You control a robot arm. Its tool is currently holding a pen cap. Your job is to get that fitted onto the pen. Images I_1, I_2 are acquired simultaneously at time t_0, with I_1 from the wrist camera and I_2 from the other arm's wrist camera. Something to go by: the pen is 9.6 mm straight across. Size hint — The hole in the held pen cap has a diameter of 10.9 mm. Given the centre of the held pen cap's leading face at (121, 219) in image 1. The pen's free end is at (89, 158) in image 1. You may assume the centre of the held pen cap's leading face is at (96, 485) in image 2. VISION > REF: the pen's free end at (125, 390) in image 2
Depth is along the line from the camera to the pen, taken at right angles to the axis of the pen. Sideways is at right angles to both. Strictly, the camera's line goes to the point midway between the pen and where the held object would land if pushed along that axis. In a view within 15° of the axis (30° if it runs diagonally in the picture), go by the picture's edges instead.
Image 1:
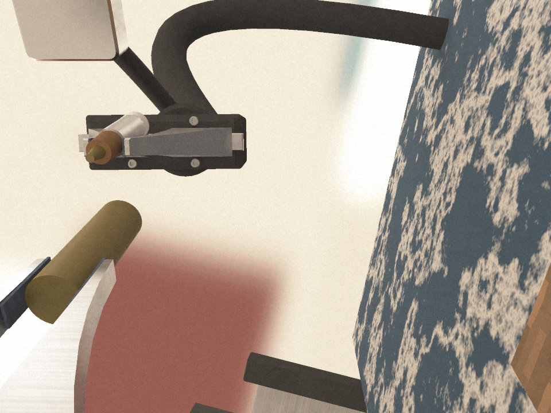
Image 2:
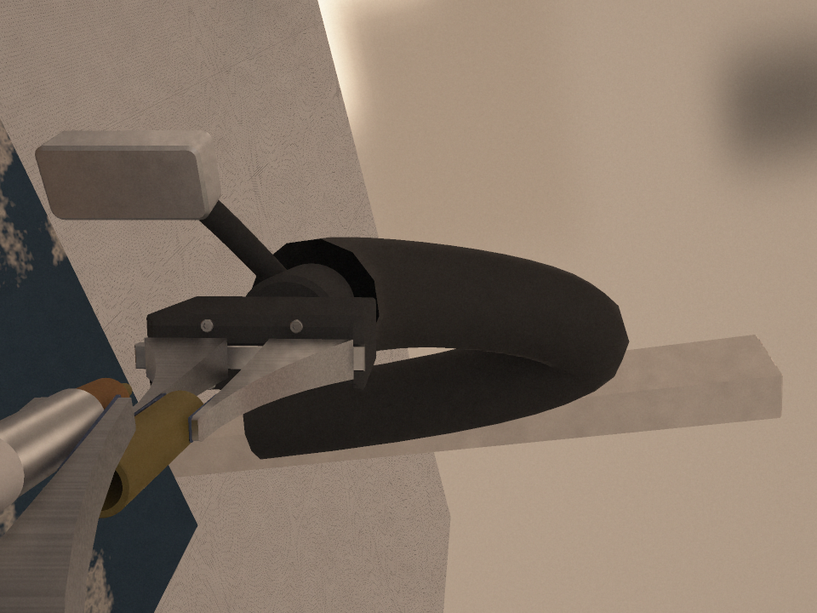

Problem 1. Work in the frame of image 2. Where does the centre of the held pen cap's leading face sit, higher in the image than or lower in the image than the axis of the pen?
Lower
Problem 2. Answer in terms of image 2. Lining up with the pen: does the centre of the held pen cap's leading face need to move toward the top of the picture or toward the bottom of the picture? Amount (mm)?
Up, 12 mm
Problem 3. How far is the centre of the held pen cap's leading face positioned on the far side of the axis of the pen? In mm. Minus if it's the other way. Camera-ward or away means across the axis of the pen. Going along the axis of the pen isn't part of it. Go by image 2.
19
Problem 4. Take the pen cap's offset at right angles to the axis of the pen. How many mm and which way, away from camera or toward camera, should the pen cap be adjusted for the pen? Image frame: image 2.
19 mm toward the camera.
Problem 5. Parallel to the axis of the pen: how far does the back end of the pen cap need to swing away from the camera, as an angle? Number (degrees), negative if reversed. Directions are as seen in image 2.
0
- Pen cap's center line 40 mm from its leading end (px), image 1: (68, 283)
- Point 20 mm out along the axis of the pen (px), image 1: (61, 179)
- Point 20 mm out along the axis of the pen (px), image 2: (164, 366)
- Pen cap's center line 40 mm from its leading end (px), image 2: (170, 424)
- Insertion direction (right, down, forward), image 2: [-0.04, 0.14, -0.99]
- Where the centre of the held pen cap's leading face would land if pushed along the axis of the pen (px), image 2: (92, 489)
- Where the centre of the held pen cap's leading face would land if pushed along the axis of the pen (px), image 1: (122, 217)
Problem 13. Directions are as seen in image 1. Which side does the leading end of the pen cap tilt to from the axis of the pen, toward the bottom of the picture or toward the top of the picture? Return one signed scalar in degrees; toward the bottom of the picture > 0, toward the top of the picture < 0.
0
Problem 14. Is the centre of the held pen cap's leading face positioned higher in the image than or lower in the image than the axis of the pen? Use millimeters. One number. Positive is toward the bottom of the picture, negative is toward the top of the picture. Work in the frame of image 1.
21
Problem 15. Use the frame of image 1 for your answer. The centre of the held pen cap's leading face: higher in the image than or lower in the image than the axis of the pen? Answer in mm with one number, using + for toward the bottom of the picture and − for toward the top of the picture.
21
